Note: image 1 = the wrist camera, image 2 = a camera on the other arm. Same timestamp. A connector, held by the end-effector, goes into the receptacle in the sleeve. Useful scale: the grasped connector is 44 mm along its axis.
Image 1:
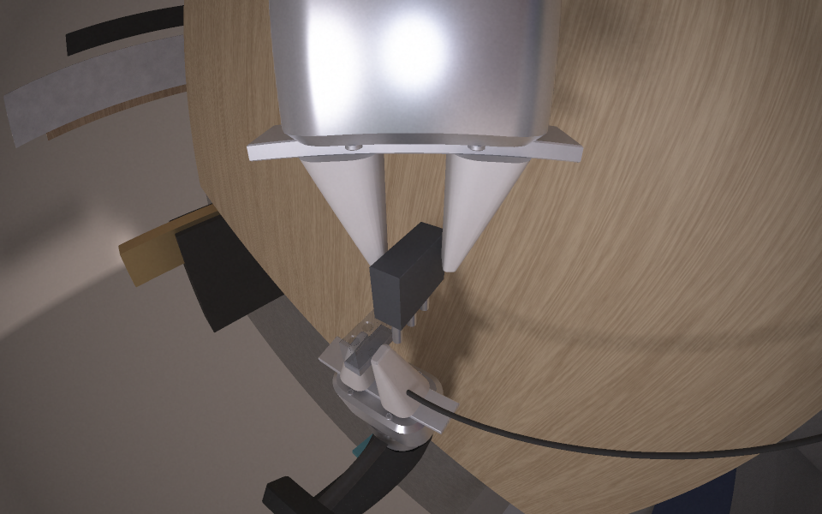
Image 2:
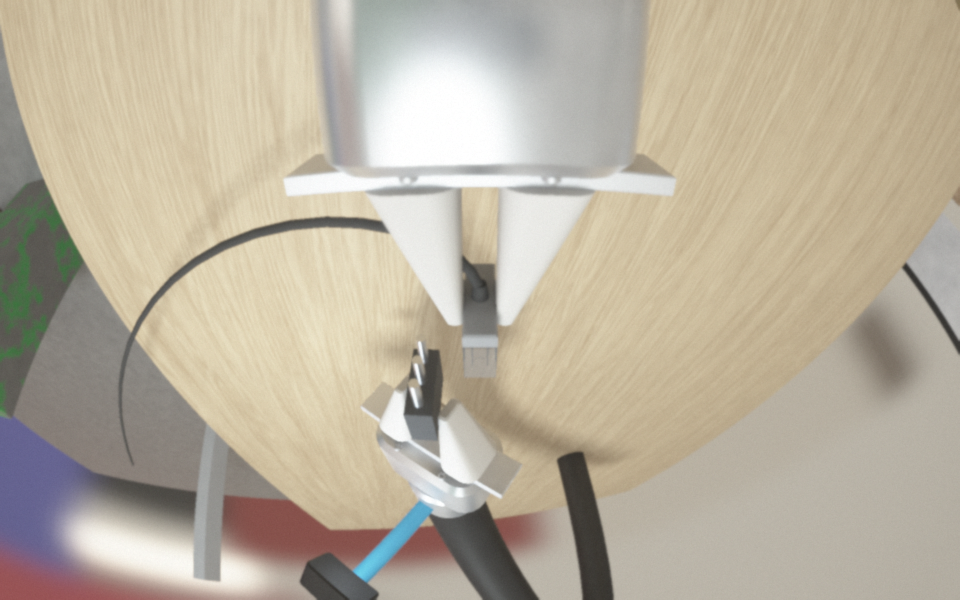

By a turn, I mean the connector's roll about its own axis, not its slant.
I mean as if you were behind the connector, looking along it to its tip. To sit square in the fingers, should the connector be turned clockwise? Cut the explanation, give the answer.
No

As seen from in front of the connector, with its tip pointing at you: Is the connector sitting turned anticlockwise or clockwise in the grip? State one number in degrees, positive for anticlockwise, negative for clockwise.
31
